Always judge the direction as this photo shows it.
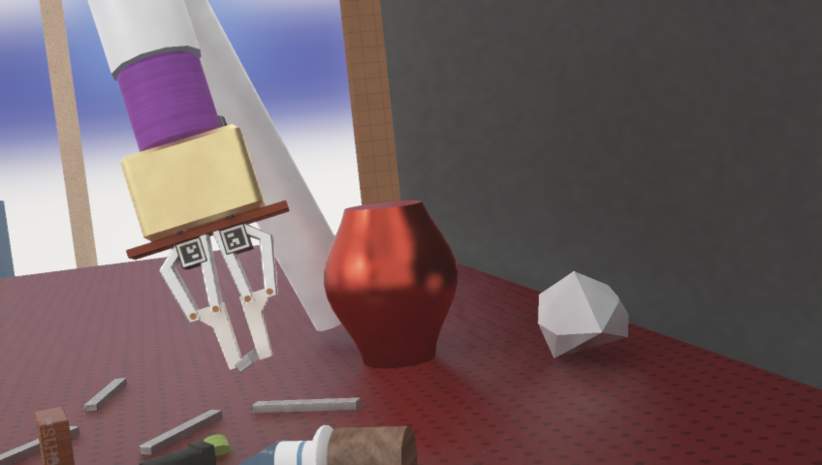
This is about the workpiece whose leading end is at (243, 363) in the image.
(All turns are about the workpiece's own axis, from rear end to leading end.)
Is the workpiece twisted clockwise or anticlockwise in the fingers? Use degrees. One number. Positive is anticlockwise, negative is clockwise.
+18.4
